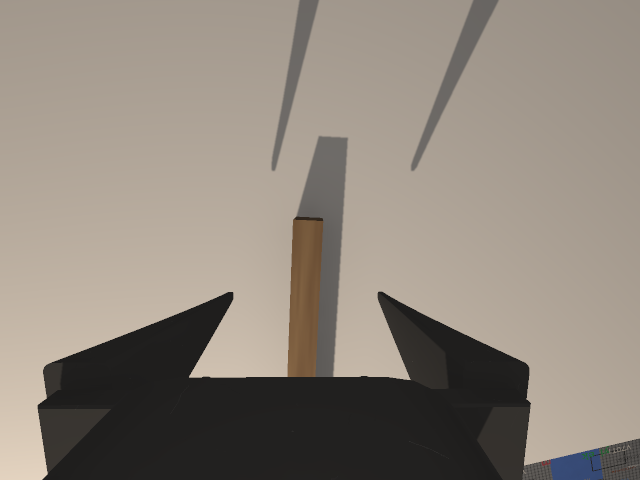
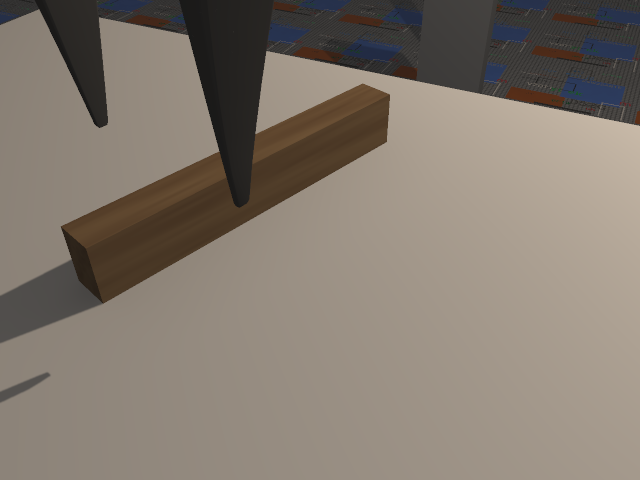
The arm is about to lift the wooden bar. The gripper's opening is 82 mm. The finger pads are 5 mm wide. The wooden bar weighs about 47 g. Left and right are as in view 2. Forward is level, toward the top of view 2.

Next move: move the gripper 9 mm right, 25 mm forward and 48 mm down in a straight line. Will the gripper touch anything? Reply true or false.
true
